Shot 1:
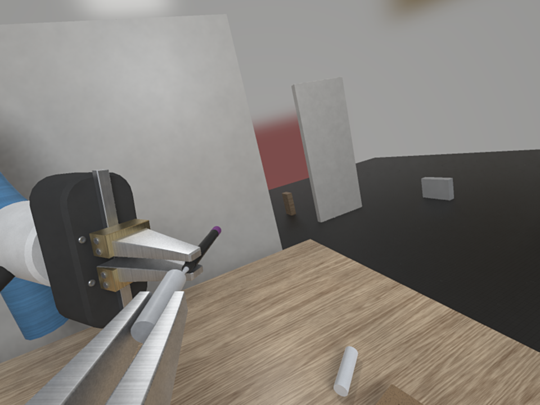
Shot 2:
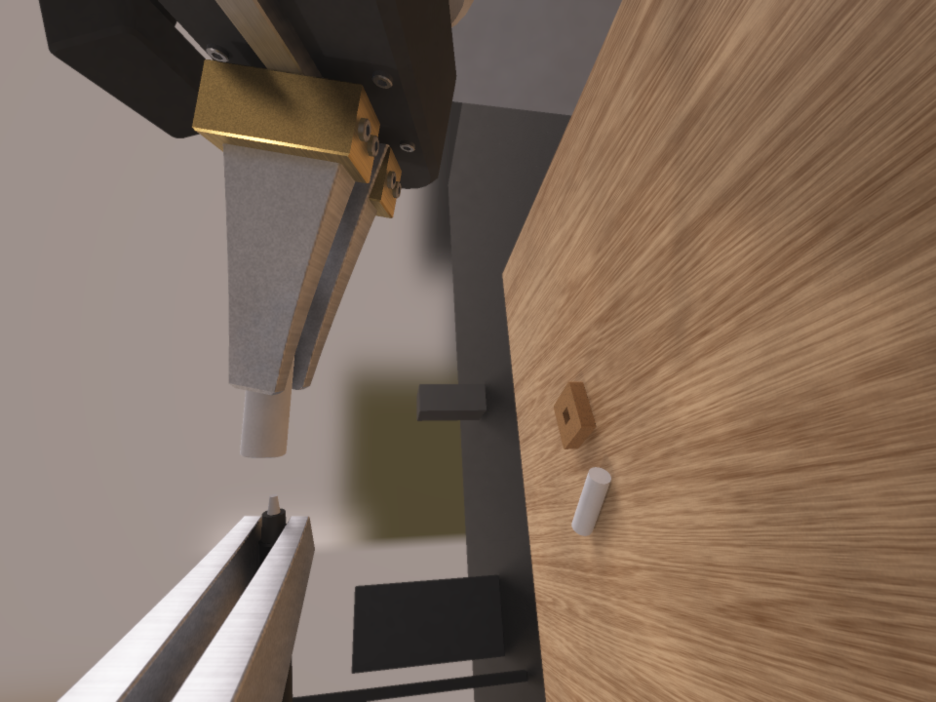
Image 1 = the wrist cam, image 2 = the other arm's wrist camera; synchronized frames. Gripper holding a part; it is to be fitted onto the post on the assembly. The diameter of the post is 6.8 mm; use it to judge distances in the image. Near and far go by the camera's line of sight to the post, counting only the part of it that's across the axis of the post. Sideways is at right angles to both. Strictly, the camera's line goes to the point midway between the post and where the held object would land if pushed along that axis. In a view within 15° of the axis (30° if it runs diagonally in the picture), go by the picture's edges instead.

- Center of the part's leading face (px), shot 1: [175, 278]
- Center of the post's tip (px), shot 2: [273, 495]
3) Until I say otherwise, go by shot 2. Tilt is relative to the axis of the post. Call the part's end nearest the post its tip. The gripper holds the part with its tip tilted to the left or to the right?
The tip is tilted to the left.
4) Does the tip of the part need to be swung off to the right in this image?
Yes.
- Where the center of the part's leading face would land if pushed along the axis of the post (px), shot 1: [183, 268]
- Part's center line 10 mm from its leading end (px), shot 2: [266, 418]
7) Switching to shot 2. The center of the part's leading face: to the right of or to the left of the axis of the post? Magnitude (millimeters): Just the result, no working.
2.4 mm left
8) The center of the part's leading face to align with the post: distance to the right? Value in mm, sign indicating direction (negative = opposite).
2.4
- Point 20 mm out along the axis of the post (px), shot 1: [169, 290]
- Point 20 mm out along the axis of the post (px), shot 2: [272, 425]
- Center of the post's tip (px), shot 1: [183, 272]
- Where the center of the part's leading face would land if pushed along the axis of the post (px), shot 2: [264, 495]
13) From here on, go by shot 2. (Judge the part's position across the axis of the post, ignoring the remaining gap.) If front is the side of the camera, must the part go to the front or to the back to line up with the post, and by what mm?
To the front, 1.6 mm.
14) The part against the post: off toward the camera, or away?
away
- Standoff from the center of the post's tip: 11.8 mm
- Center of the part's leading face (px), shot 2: [263, 454]
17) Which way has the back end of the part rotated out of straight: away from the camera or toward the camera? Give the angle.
Away from the camera, 3°
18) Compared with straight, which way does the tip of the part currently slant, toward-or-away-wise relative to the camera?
Toward the camera
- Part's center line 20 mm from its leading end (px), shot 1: [163, 300]
